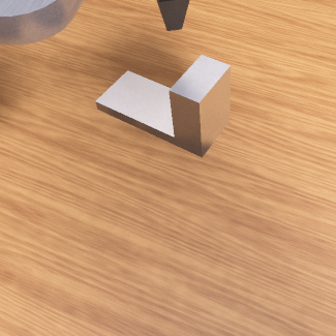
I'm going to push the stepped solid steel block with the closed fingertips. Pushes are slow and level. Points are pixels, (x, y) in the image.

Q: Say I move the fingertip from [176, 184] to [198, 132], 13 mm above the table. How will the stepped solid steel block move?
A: It slides, and turns counterclockwise by about 35° (seen from above).
